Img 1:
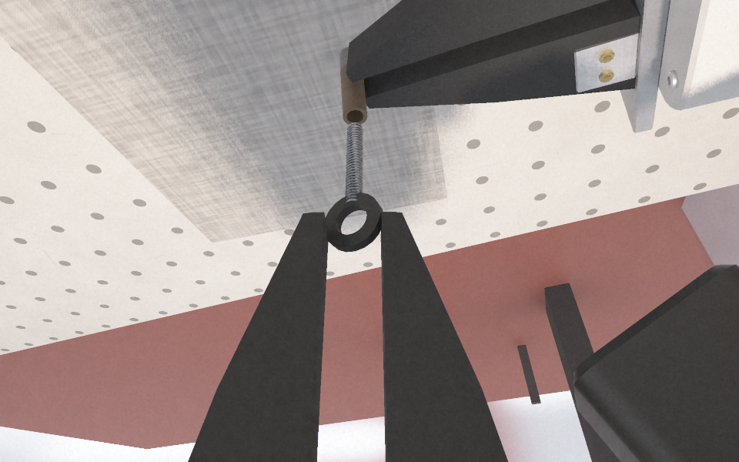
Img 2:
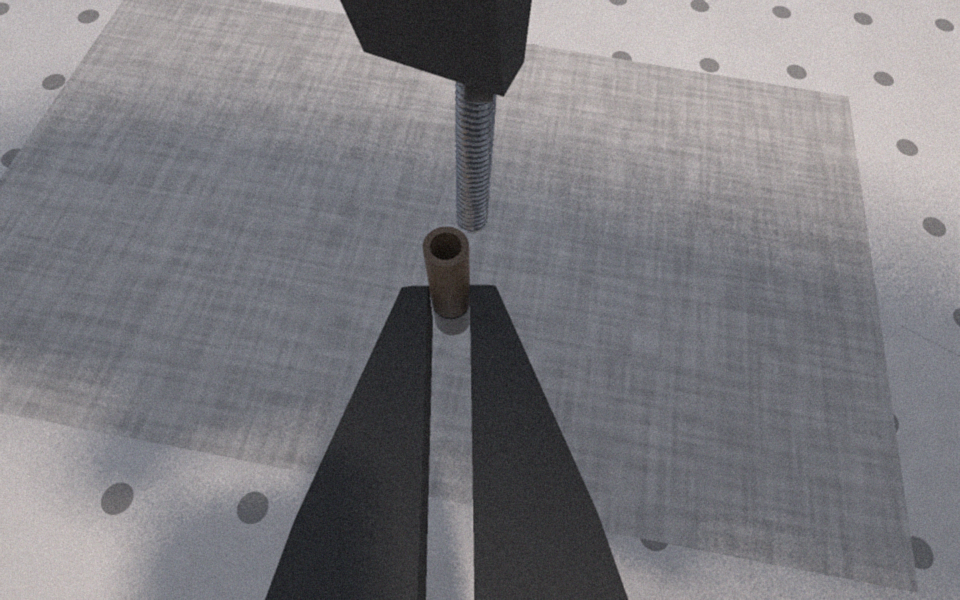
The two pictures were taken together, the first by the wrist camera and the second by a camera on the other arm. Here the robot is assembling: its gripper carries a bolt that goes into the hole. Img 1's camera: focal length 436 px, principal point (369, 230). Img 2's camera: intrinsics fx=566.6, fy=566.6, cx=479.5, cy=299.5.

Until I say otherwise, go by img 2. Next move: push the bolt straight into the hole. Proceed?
No. Tilt the bolt's tail end 3° toward the viewer, pivoting on its tip. Move the bolt 5 mm to the left and 2 mm away from the viewer. Then push it straight in.
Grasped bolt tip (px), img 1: (355, 127)
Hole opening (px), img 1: (355, 116)
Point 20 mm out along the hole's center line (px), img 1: (358, 163)
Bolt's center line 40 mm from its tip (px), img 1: (353, 239)
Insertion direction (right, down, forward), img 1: [-0.07, -0.85, 0.53]
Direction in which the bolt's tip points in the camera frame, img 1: [0.00, -0.85, 0.53]
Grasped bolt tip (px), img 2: (471, 221)
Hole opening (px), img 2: (445, 246)
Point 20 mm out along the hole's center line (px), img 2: (438, 172)
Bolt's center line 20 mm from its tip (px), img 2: (475, 124)
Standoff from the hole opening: 10 mm
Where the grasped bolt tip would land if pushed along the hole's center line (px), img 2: (472, 254)
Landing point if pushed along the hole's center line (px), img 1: (353, 105)
